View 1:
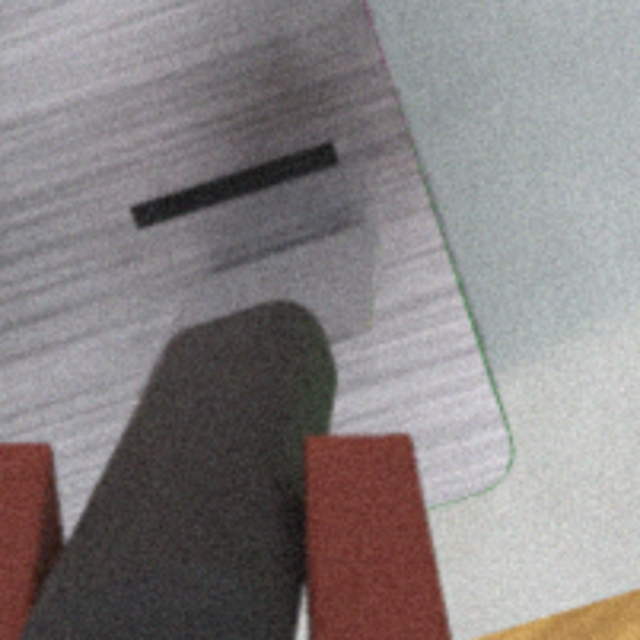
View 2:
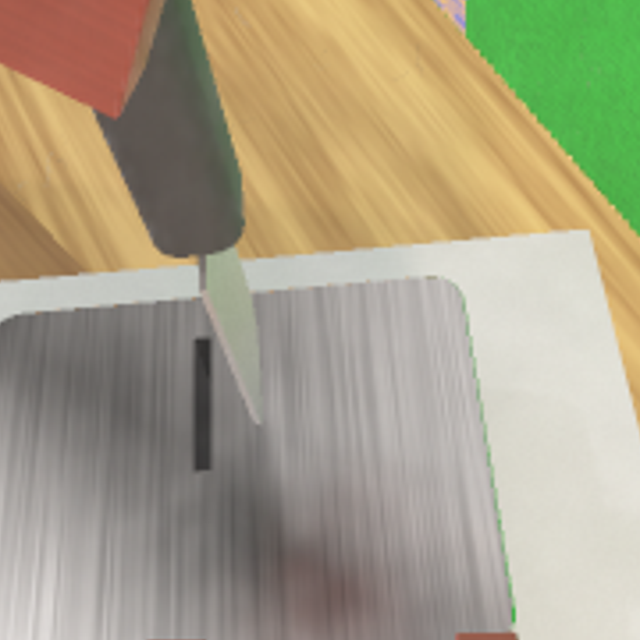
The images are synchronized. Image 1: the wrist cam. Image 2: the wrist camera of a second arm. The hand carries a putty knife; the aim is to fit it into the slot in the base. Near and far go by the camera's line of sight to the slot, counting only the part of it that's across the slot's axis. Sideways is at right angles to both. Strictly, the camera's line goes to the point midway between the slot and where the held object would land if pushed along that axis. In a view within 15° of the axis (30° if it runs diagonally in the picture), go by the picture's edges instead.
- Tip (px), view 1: [288, 252]
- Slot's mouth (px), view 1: [234, 185]
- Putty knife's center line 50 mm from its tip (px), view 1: [250, 369]
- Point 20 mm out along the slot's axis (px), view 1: [224, 221]
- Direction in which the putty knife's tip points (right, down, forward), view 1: [0.09, -0.12, 0.99]
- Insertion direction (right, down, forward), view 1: [0.03, -0.14, 0.99]
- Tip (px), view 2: [259, 376]
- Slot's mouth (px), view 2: [202, 401]
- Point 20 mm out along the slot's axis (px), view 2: [179, 343]
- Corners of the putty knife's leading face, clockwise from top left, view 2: [254, 329], [257, 329], [264, 424], [261, 425]
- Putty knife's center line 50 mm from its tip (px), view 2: [198, 208]
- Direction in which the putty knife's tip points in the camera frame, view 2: [0.05, 0.44, 0.90]
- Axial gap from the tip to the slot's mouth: 0.7 mm
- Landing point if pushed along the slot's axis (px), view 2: [259, 378]
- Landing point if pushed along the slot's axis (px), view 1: [288, 250]
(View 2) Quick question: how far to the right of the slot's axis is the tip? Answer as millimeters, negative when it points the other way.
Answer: 11.4
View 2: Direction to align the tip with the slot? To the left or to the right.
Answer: Left
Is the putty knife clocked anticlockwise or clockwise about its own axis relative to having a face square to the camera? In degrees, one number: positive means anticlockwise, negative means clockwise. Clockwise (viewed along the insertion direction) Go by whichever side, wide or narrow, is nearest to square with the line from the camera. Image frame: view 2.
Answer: -14
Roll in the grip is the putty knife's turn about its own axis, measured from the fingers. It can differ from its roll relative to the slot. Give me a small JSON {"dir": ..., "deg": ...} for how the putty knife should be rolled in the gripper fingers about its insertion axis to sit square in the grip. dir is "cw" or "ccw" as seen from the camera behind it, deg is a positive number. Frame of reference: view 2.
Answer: {"dir": "cw", "deg": 19}
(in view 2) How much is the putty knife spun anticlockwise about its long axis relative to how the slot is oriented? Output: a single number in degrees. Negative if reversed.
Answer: 1
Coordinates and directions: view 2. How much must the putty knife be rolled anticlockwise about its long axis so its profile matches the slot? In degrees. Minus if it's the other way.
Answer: -1
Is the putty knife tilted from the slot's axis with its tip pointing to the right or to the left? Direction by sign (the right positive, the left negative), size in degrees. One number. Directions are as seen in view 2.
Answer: 2
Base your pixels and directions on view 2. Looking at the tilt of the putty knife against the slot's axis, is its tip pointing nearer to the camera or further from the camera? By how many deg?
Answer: Further, 2 degrees
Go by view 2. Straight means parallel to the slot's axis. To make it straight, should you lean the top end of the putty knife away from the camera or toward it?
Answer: away
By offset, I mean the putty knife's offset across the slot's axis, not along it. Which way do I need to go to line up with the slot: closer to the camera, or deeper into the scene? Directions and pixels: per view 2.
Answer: Closer to the camera.
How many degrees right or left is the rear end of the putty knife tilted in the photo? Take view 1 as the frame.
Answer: 3° left.
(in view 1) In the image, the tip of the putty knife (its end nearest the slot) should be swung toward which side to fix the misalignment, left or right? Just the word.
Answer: left
